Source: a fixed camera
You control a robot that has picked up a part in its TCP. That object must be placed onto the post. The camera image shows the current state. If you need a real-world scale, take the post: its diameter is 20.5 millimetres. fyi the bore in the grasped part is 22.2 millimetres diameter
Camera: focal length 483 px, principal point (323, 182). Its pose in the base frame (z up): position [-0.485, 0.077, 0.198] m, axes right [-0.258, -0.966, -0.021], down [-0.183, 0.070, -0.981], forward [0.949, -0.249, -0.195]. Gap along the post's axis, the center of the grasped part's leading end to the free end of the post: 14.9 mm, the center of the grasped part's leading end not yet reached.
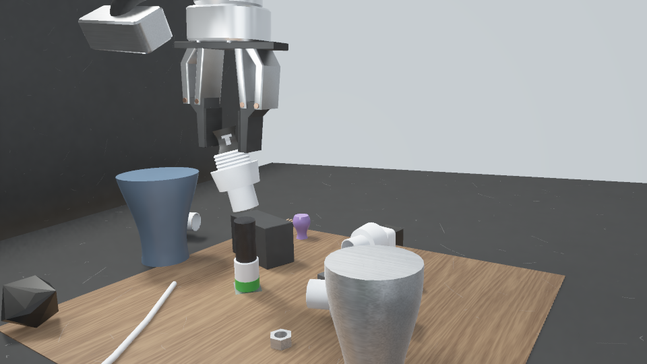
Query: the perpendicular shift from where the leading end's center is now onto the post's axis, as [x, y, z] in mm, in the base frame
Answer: [8.8, 1.2, 0.8]
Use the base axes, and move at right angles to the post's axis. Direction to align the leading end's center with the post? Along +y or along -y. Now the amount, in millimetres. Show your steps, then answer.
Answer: Move right ≈ -2.0 mm, along [-0.09, -1.00, -0.01]
Move farther from the camera ≈ 8.7 mm, along [0.99, -0.09, 0.09]
y: -2.0 × -1.0 + 8.7 × -0.09 = 1.2 mm
Answer: 1.2 mm +y
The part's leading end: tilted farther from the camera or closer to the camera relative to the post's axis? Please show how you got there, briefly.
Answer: If it were straight, the part would be seen about 71° from end-on
It's seen about 83° from end-on
Its rear end leans 83 - 71 = 12° farther from the camera, so its leading end points closer to the camera
Answer: closer
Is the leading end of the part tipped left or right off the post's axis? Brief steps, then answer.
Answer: Leading end at (246, 208)
50 mm back along its center line: (231, 156)
If it were straight, that would be at (243, 156)
The difference has a component of 12.4 px left
At about 1.1 px/mm, that's 12.4 / 1.1 = 11.3 mm
Its rear end leans asin(11.3 / 50) = 13° that way, so its leading end points right
Answer: right
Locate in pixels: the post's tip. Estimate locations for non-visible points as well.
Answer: (244, 220)
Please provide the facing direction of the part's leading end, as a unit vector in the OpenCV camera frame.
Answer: [0.25, 0.96, 0.11]
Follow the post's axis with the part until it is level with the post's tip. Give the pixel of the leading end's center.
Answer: (246, 223)
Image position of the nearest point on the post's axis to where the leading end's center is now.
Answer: (243, 205)
